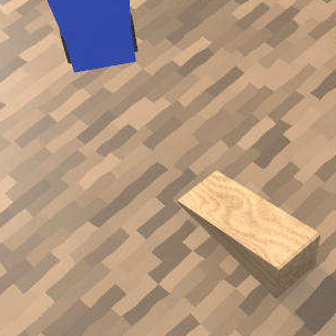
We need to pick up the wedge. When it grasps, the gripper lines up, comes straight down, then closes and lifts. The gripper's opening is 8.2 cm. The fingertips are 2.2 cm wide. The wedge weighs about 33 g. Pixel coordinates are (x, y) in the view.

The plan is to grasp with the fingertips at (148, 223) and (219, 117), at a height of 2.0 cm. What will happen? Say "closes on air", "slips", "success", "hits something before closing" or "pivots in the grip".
closes on air
